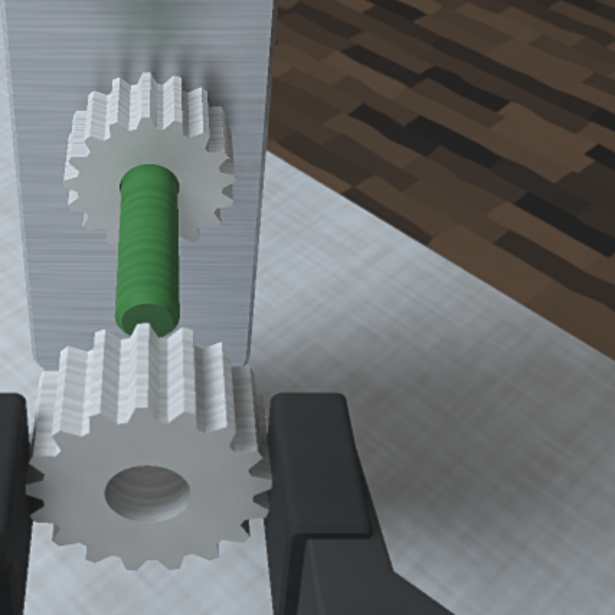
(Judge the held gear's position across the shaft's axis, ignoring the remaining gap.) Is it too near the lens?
Yes
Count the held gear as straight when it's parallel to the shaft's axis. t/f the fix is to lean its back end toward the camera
false
